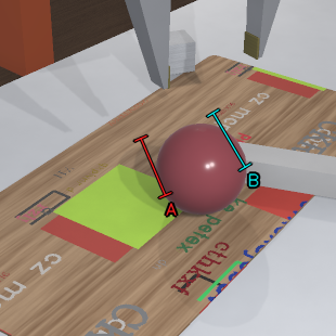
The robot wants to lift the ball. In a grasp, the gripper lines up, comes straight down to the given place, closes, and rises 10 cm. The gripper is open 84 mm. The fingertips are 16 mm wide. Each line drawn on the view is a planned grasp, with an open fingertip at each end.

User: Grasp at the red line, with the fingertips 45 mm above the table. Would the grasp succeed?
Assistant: No.
